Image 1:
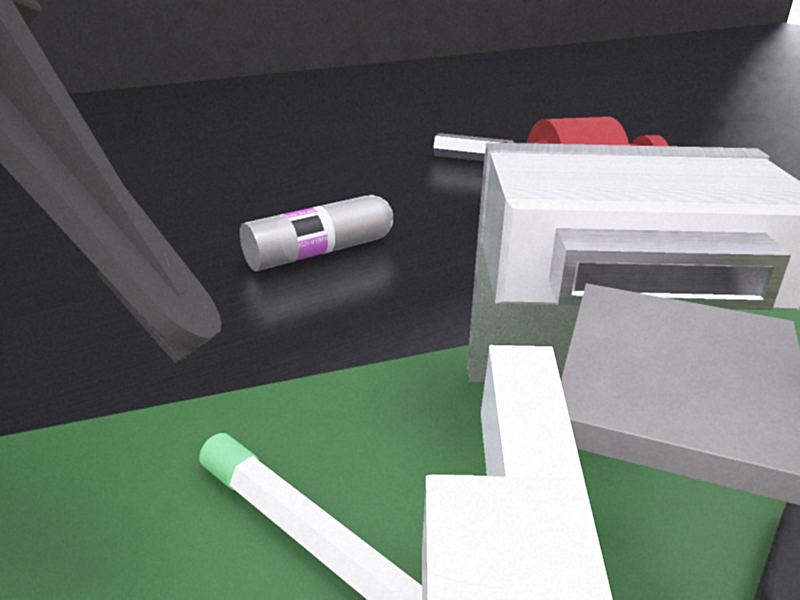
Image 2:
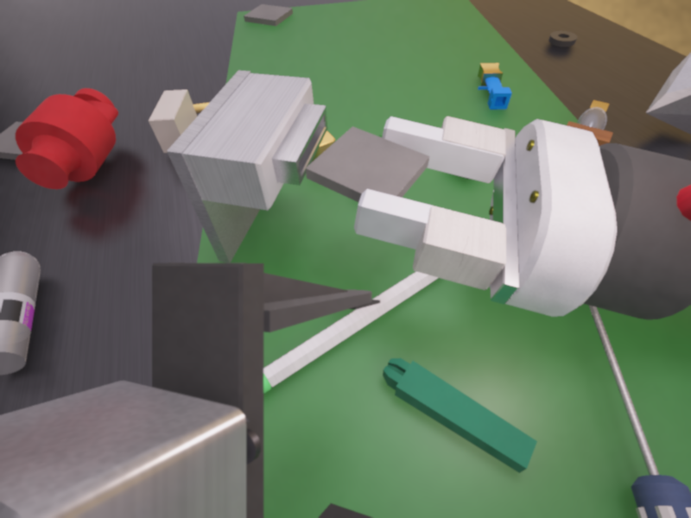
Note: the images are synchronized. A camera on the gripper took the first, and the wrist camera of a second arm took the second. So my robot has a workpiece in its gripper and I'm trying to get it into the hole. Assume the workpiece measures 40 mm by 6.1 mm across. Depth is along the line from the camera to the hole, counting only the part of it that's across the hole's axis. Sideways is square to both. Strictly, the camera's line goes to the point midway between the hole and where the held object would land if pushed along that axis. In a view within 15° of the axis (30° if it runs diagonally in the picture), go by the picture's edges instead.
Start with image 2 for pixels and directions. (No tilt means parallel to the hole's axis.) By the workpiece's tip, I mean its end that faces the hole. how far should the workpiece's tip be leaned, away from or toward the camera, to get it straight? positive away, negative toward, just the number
-14°
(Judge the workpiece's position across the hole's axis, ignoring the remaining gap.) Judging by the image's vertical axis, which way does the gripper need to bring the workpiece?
Up
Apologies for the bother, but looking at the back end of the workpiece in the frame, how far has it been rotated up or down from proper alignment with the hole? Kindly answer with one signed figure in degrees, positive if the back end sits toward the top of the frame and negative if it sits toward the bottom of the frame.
-14°
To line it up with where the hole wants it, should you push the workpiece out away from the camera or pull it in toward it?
Pull in
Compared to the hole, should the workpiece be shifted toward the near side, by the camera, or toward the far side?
Toward the near side, 1.9 mm.
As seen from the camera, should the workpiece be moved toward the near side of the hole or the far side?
near
